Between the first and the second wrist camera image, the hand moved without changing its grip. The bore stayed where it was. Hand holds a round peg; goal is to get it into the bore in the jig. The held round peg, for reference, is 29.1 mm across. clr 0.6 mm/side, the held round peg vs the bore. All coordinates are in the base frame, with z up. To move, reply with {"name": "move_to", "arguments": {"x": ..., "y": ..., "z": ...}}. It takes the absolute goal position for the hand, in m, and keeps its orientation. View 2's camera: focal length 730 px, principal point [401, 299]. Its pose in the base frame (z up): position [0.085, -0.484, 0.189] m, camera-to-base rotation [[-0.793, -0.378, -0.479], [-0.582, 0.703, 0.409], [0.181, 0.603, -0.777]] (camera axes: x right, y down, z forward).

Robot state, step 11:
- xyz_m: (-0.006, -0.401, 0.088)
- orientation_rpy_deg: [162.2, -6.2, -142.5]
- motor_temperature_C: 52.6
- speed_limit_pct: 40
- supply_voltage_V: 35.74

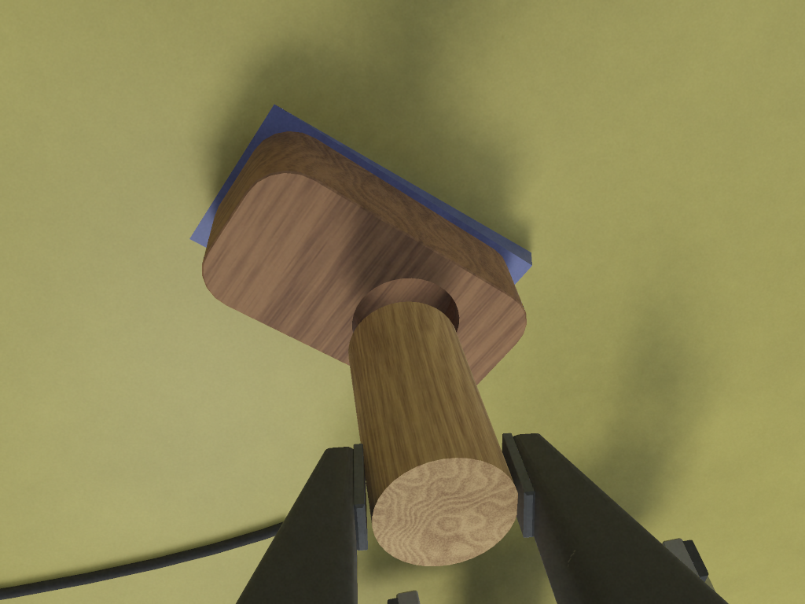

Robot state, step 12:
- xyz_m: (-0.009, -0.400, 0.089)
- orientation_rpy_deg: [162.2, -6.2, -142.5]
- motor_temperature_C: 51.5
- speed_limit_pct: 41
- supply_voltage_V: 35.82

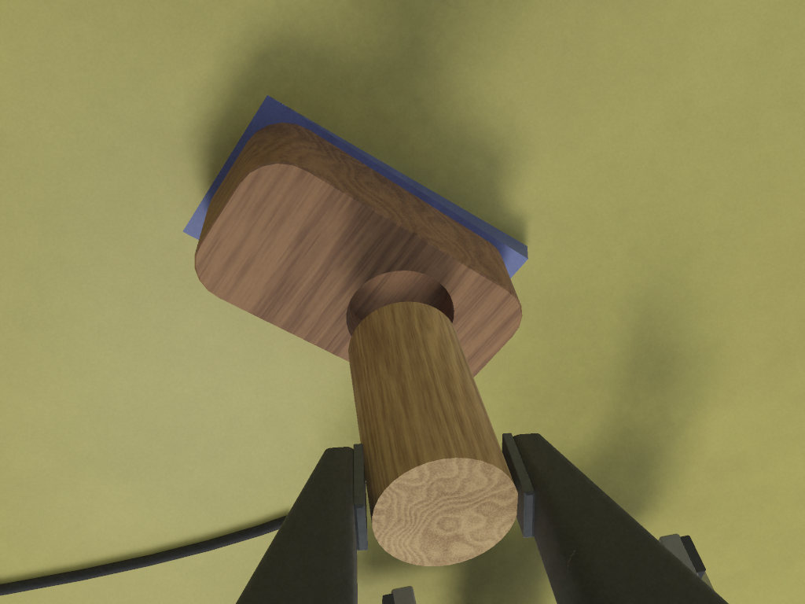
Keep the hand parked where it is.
{"name": "move_to", "arguments": {"x": -0.009, "y": -0.400, "z": 0.089}}
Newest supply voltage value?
35.82 V
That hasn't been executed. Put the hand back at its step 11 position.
{"name": "move_to", "arguments": {"x": -0.006, "y": -0.401, "z": 0.088}}
